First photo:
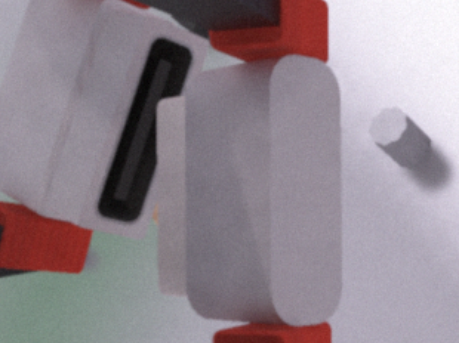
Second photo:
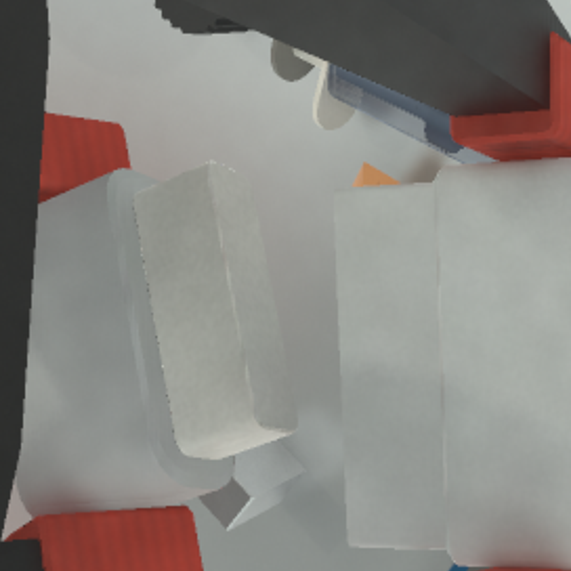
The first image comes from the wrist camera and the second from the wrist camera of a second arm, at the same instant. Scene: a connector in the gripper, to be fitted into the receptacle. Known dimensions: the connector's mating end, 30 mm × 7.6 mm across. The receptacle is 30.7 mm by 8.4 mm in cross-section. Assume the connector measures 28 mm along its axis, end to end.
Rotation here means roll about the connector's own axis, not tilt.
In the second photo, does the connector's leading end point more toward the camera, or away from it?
Toward
